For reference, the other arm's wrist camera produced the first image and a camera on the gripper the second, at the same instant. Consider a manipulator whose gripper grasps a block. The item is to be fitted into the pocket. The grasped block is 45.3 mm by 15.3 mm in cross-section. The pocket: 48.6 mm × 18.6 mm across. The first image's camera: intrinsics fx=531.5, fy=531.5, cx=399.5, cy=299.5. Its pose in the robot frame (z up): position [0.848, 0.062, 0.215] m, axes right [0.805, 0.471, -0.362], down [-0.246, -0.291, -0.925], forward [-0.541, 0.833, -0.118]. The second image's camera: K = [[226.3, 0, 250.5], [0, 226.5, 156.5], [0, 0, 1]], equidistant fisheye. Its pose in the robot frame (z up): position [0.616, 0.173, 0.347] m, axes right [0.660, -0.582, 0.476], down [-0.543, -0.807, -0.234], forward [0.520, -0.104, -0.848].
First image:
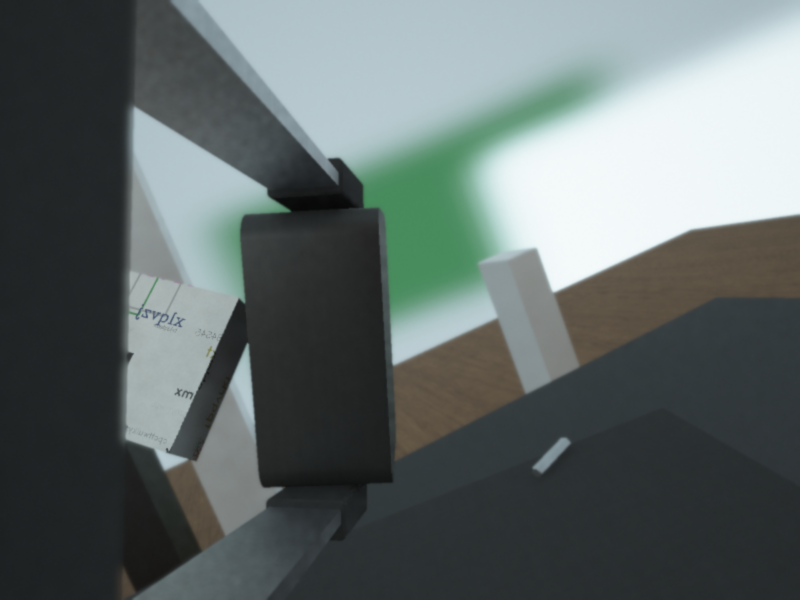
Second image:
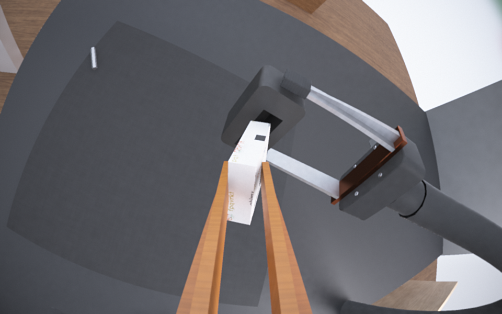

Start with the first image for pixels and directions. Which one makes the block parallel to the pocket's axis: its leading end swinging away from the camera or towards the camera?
away
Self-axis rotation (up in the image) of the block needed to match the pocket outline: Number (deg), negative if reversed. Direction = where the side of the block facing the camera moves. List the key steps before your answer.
Across its leading end, its midline runs from (183, 457) to (249, 308)
Matched to the pocket, that would run from (206, 453) to (229, 301)
So it's rolled about 30° up in the image
Final answer: -30
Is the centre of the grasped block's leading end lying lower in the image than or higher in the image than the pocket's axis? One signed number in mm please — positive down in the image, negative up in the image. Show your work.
Leading end at (218, 378), pocket at (271, 369)
Gap along the axis ≈ 14.5 mm
Pushed straight in, it lands at (268, 376)
Its miss has a component of 7.4 px down in the image
Scale that way ≈ 3.51 px/mm
Offset = 7.4 / 3.51 = 2.1 mm
Final answer: +2.1
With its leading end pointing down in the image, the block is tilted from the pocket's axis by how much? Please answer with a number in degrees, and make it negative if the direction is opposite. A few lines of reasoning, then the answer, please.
Leading end at (218, 378)
30 mm back along its center line: (130, 353)
If it were straight, that would be at (114, 383)
The difference has a component of 29.3 px up in the image
At about 3.45 px/mm, that's 29.3 / 3.45 = 8.5 mm
Its tail end leans asin(8.5 / 30) = 16° that way, so its leading end points down in the image
Final answer: +16
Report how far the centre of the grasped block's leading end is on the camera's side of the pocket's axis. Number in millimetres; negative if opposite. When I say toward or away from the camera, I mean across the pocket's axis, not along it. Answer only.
+3.0
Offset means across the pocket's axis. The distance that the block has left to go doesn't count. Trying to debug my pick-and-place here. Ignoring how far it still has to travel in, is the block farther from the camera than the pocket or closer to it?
Closer
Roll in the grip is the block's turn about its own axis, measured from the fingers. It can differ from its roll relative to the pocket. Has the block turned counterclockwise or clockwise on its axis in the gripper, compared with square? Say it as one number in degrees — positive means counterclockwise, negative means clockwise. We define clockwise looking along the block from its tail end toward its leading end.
-3
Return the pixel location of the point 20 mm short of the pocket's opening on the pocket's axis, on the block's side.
(203, 372)
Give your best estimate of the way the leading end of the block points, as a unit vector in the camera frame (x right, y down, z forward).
[0.95, 0.21, -0.23]
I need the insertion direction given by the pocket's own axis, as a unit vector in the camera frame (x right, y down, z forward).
[1.00, -0.05, -0.02]
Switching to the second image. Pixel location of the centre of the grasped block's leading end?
(257, 148)
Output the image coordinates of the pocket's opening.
(257, 133)
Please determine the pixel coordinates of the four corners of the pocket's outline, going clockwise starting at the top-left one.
(263, 109), (283, 120), (251, 152), (234, 143)
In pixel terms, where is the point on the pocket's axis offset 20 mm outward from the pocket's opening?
(254, 150)
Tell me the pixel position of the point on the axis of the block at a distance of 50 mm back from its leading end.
(244, 184)
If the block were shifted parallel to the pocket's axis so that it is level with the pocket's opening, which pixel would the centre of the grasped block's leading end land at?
(259, 135)
